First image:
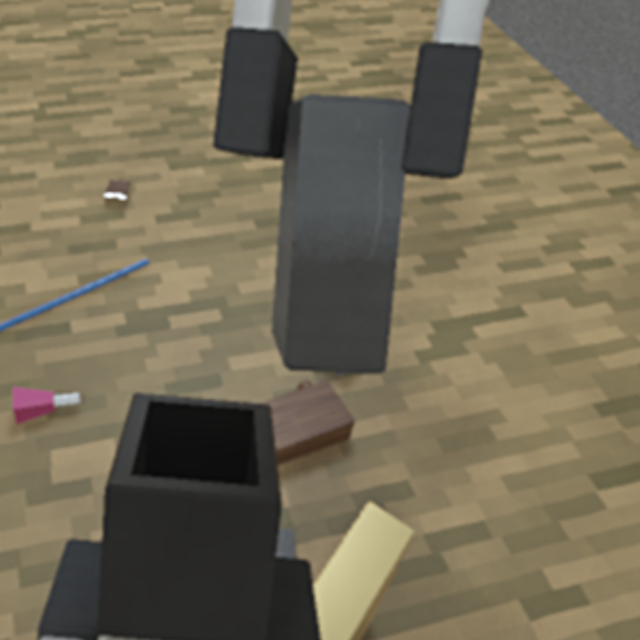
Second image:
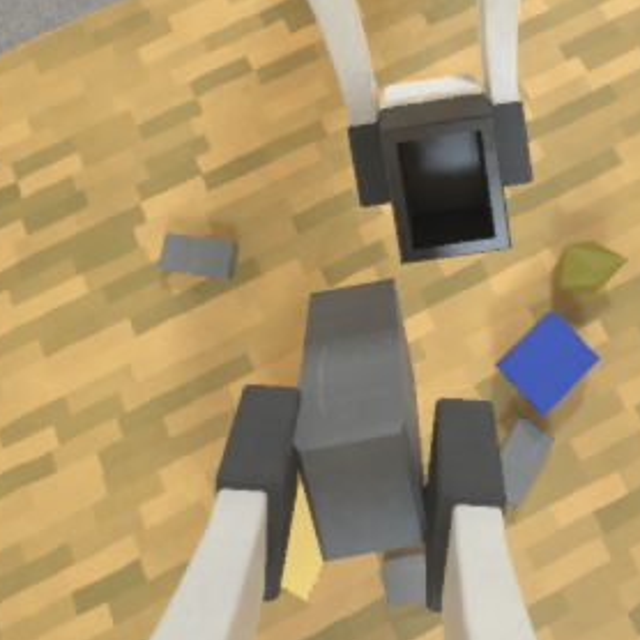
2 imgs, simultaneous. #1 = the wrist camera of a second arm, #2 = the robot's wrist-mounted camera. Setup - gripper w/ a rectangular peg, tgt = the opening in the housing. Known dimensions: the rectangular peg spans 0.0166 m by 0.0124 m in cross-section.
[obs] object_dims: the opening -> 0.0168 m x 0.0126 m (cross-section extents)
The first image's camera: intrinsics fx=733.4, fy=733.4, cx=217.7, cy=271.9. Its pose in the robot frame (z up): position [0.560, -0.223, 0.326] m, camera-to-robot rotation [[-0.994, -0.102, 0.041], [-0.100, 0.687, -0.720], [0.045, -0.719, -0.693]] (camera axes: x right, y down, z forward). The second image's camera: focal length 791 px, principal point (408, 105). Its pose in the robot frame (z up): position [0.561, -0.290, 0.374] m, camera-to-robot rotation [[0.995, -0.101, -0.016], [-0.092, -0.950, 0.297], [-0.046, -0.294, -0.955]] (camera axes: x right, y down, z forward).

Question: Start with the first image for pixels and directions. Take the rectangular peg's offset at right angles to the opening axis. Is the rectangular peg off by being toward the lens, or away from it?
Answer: Away from the lens, 19.8 mm.
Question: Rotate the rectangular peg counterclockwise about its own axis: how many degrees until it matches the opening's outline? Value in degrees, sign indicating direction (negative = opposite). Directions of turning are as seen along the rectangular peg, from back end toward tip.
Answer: -2
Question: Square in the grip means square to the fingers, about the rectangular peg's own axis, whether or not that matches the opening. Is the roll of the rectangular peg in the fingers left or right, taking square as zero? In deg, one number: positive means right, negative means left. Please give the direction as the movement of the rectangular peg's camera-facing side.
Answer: 15
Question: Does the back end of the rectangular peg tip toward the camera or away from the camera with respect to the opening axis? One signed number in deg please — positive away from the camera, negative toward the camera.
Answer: 6
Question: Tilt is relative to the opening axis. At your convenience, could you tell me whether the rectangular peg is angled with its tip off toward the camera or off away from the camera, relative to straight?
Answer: Toward
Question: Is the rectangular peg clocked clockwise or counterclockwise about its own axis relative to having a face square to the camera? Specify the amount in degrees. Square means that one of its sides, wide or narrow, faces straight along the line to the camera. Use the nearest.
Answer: 10° counterclockwise
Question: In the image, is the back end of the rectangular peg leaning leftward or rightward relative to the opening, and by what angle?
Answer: Leftward, 2°
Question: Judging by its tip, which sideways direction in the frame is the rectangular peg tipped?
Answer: Right
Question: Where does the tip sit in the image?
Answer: (323, 355)
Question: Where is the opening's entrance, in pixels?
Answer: (198, 439)
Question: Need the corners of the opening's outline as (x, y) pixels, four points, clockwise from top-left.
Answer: (149, 400), (254, 409), (259, 486), (130, 475)
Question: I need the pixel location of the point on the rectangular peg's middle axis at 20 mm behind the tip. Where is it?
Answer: (336, 203)
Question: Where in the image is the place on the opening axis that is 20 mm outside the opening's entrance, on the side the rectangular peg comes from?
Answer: (214, 261)
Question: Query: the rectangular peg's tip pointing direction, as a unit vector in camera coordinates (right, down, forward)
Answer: [-0.05, 0.98, 0.17]
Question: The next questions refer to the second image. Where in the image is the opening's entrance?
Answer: (446, 191)
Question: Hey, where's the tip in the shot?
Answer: (363, 331)
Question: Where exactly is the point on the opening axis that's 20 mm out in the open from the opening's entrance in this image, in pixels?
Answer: (455, 239)
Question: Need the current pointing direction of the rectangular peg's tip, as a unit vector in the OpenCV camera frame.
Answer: [-0.05, -0.28, 0.96]
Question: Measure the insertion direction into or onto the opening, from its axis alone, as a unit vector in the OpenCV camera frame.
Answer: [0.00, -0.19, 0.98]
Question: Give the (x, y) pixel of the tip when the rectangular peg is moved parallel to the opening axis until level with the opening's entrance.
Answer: (364, 320)
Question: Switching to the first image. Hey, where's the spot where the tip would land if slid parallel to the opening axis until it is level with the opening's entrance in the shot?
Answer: (320, 381)
